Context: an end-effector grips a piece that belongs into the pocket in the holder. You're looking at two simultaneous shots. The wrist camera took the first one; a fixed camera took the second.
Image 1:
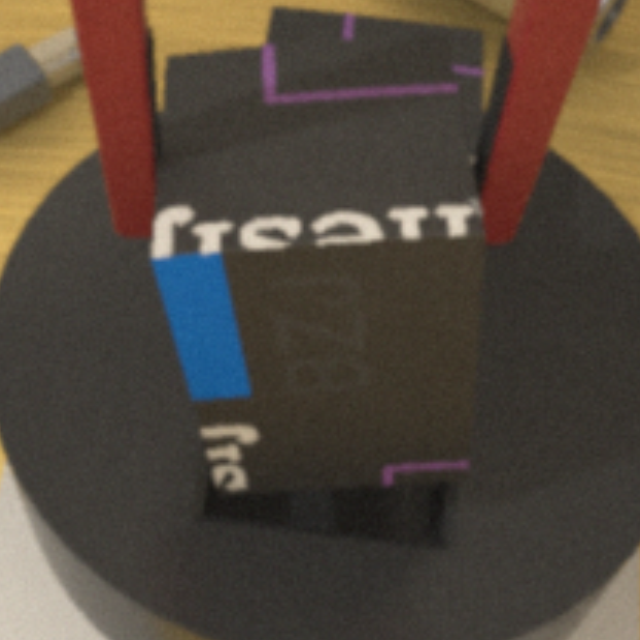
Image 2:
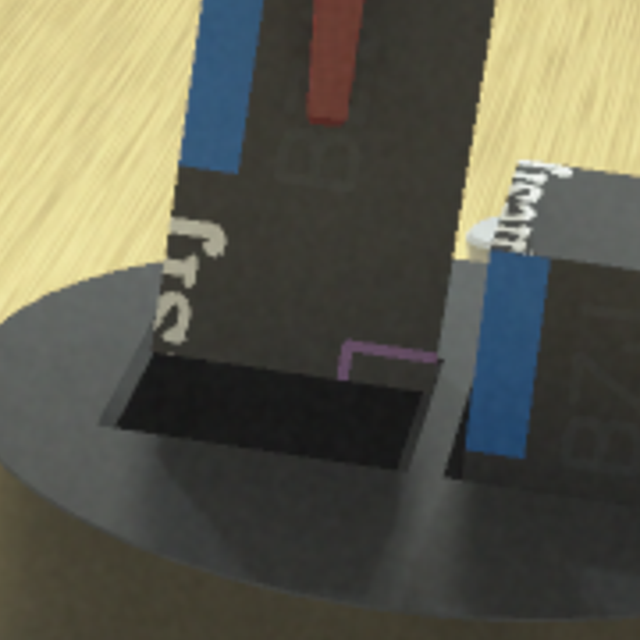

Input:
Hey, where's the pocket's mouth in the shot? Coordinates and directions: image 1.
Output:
(335, 420)

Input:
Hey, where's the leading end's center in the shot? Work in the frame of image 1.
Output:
(338, 386)

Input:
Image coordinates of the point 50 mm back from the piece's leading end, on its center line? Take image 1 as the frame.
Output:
(317, 188)

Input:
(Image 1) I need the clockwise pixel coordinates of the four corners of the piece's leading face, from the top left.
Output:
(223, 305), (443, 290), (466, 481), (220, 495)

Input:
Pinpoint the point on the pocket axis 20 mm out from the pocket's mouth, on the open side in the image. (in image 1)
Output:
(343, 360)

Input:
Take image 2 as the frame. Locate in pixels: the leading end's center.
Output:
(292, 339)

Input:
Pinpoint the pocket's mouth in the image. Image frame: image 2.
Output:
(275, 391)

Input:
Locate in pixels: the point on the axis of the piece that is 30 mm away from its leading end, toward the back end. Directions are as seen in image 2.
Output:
(321, 151)

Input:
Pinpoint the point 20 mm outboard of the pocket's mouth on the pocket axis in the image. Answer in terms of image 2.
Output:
(288, 272)

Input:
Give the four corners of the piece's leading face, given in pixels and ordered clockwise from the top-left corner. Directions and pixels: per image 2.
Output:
(162, 288), (423, 326), (430, 393), (150, 352)

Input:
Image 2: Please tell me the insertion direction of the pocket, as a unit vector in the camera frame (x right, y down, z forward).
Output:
[-0.09, 0.91, 0.41]

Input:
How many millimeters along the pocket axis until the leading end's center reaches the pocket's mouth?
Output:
8.9 mm

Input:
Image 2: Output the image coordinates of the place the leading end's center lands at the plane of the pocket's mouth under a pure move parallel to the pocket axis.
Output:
(286, 392)

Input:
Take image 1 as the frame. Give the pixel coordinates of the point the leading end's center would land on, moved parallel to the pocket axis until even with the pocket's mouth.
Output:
(334, 412)

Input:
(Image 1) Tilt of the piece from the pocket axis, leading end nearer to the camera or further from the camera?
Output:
nearer

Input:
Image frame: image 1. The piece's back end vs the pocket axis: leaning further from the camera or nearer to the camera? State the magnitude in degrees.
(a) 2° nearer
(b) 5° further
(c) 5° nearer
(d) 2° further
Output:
d

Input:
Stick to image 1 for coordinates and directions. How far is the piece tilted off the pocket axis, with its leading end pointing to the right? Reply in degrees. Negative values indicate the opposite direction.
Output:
8

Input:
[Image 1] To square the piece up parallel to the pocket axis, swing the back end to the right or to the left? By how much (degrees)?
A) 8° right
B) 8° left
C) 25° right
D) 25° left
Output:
A

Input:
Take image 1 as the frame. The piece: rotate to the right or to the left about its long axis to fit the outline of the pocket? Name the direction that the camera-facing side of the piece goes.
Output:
left

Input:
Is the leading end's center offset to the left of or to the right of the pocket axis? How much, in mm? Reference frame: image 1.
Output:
left, 0.3 mm

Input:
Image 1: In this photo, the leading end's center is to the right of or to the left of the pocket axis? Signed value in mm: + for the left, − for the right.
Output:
0.3

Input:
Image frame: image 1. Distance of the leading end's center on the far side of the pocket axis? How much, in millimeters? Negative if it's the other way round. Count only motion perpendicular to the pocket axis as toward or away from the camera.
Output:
1.6

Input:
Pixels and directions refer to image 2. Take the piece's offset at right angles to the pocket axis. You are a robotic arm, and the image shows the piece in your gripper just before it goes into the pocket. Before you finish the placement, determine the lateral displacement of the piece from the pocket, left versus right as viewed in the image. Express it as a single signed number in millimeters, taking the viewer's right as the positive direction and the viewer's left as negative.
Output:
+1.7 mm

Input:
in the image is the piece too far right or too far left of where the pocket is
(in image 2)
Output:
too far right
